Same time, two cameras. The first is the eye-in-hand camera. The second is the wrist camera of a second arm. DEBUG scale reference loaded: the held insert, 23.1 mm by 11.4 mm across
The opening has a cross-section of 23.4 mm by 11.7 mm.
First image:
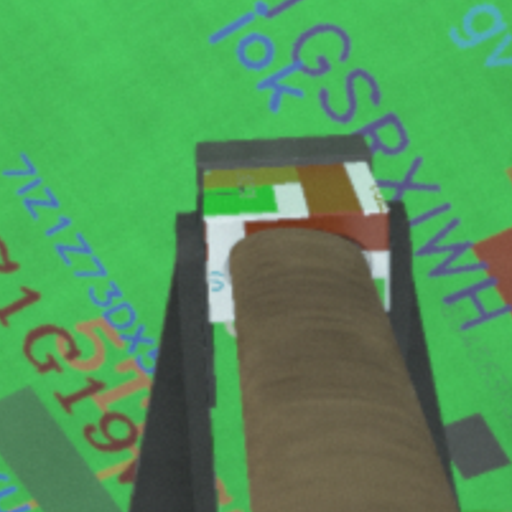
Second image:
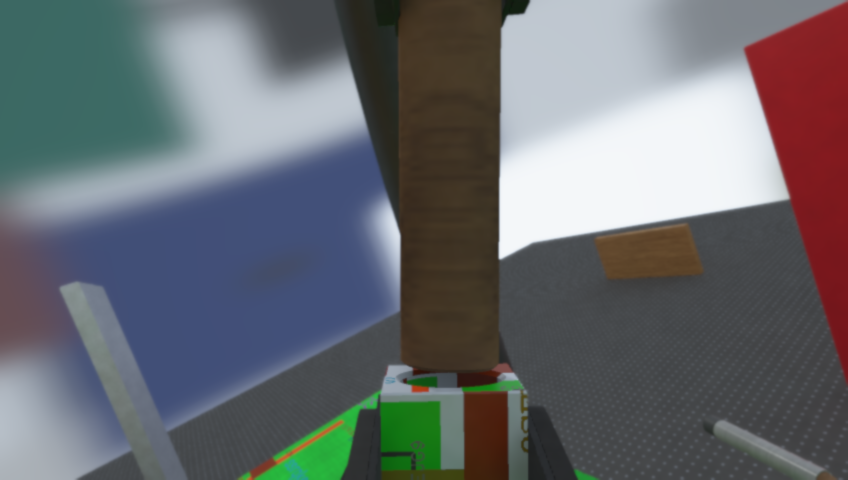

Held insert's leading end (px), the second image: [448, 365]

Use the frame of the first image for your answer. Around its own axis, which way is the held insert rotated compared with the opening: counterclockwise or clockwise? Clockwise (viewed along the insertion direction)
Clockwise

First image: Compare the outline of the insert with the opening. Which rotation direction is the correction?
Counterclockwise

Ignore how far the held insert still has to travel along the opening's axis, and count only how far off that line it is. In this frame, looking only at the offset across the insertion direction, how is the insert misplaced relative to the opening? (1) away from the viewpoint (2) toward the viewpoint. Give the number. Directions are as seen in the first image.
2

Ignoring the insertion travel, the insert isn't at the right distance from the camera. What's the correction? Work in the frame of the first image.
Move it farther from the camera.
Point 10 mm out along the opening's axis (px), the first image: [304, 292]
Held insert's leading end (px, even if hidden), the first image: [297, 257]
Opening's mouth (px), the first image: [298, 267]
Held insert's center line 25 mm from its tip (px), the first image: [314, 331]
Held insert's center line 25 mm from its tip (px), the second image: [448, 259]
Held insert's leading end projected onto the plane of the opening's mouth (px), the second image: [448, 373]
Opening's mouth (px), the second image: [450, 376]

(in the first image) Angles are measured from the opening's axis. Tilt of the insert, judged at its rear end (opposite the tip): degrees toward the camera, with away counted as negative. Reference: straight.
-3°

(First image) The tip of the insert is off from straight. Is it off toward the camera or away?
toward
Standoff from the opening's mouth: 2 mm
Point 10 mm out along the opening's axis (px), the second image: [450, 333]
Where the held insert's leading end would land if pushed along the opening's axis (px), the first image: [296, 253]
